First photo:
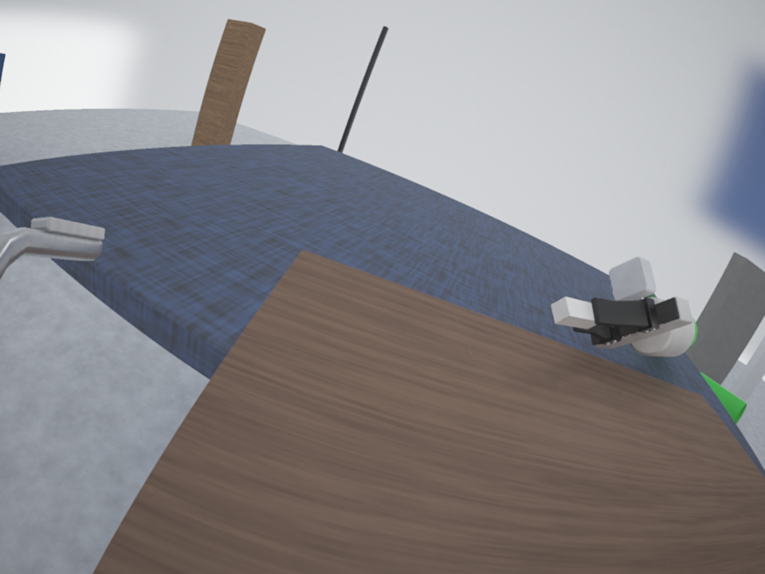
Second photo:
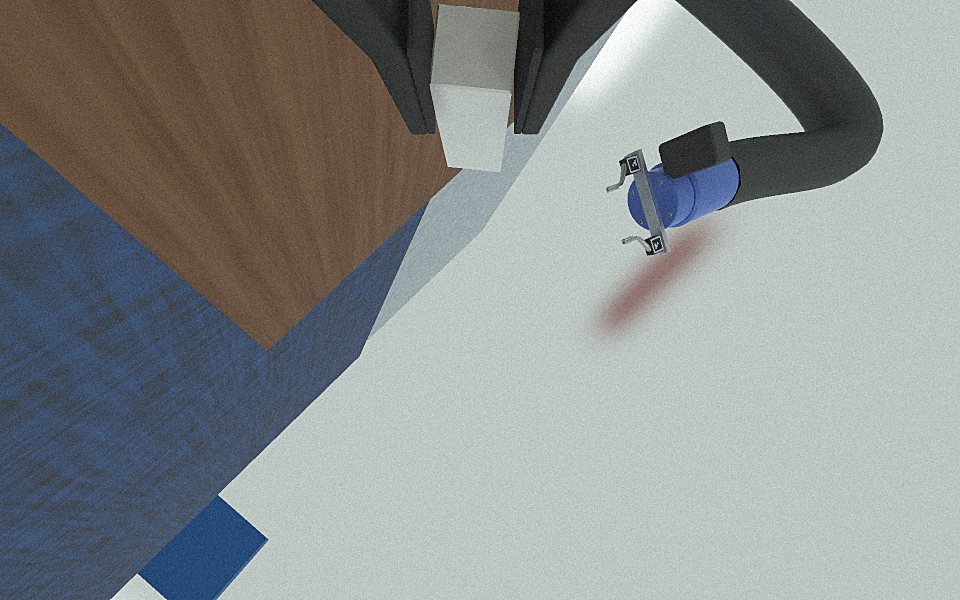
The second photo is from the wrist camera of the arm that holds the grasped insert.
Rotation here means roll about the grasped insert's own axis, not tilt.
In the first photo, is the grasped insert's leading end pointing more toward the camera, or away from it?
toward
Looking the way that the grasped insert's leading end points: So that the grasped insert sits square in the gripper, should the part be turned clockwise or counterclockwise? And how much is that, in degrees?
counterclockwise, 6.1°
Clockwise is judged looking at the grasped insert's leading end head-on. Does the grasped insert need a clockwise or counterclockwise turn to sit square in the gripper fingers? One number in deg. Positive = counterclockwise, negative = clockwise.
-6.1
